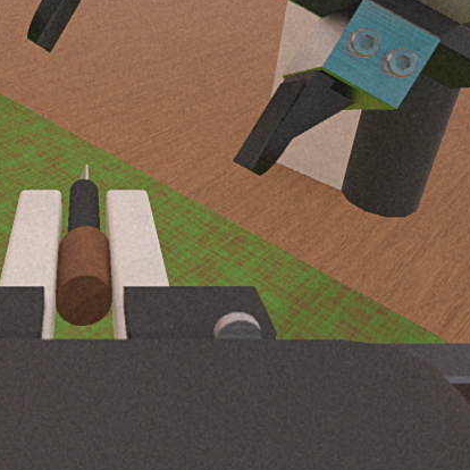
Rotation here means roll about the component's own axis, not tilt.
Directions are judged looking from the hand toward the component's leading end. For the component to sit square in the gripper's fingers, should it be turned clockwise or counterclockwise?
Counterclockwise

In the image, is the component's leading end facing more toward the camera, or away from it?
Away

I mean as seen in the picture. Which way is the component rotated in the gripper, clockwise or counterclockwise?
Clockwise

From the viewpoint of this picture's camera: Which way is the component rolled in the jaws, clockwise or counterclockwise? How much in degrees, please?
Clockwise, 24 degrees

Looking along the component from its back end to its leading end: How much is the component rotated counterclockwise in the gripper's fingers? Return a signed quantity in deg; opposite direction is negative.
-24
